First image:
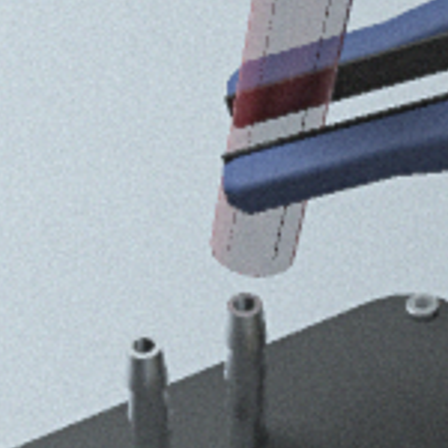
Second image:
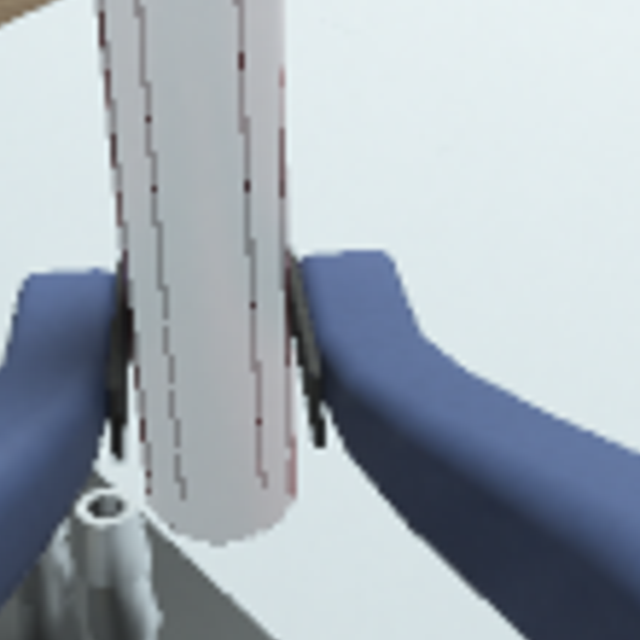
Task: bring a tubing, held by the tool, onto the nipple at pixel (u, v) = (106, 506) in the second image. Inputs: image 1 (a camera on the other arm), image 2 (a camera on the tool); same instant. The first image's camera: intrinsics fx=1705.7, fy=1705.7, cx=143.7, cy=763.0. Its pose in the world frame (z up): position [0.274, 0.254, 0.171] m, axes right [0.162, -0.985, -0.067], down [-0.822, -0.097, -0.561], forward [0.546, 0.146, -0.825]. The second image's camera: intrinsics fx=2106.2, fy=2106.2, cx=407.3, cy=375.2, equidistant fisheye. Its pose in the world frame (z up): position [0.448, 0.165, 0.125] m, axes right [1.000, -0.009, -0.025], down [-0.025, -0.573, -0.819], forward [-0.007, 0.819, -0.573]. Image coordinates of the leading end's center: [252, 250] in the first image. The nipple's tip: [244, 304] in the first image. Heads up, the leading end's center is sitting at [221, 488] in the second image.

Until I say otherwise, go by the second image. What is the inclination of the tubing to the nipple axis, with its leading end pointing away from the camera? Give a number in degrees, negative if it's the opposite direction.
+10

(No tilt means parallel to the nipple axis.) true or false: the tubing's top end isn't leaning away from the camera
true

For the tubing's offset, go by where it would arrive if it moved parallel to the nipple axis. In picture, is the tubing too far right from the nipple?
Yes
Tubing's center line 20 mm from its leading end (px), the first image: [282, 99]
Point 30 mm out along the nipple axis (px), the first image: [239, 71]
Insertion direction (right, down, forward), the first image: [0.07, 0.56, 0.82]
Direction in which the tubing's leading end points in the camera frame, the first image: [-0.11, 0.57, 0.82]
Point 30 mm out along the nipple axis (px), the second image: [54, 111]
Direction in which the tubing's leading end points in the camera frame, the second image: [-0.01, 0.71, 0.71]
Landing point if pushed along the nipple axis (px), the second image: [223, 503]
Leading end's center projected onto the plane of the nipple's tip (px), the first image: [252, 259]

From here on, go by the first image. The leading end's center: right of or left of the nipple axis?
Right

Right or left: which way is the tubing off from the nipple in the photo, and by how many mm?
Right, 1 mm

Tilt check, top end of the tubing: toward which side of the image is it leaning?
Right

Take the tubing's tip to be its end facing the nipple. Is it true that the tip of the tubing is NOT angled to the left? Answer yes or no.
no
